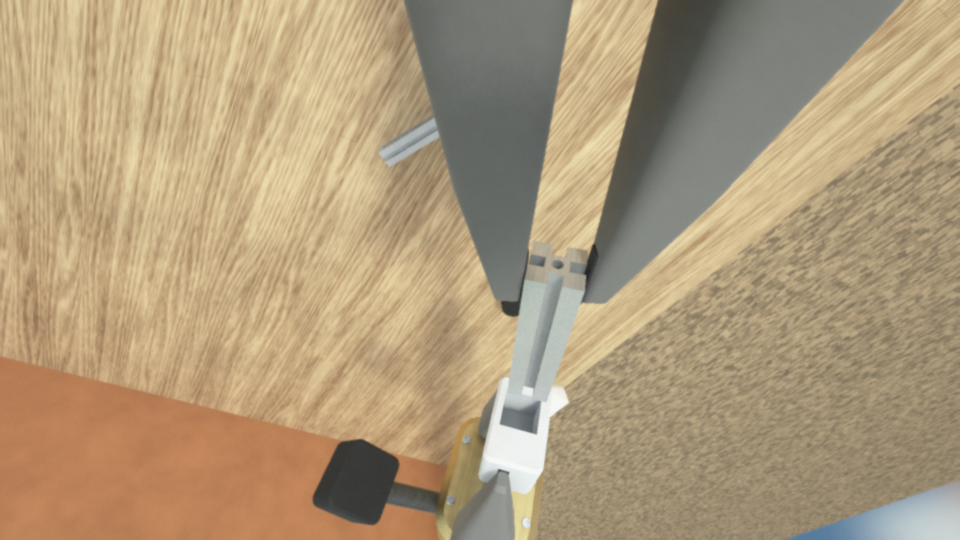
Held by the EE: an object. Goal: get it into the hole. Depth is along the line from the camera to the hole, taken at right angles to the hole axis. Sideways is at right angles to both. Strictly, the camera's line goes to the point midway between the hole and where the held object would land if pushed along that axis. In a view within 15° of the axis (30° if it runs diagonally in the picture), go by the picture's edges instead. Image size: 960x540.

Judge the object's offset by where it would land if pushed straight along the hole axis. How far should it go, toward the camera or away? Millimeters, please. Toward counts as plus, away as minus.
+4.4 mm
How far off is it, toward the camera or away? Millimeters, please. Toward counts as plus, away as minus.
-4.4 mm
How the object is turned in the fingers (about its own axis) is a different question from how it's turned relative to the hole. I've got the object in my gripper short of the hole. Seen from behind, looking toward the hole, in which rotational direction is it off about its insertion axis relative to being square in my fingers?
Clockwise
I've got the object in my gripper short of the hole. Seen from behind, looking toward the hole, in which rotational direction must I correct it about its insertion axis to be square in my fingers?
Counter-clockwise
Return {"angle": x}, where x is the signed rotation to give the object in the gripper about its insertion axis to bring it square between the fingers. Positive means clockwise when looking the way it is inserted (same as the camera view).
{"angle": -12.9}
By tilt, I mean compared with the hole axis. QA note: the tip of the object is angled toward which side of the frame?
Right
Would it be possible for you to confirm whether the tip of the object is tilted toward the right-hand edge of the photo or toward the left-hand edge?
It is tilted toward the right-hand edge.
